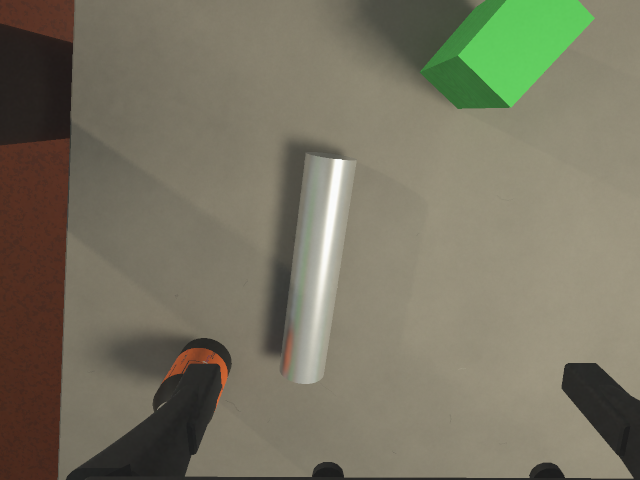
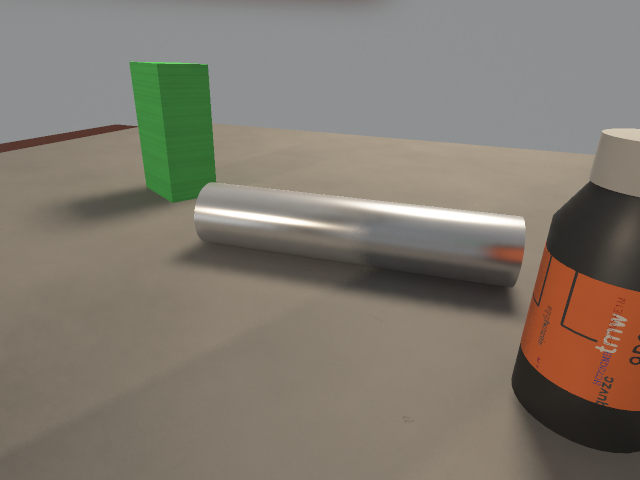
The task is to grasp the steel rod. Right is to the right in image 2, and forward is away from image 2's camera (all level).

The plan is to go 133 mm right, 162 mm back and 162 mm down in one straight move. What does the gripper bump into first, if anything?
Nothing
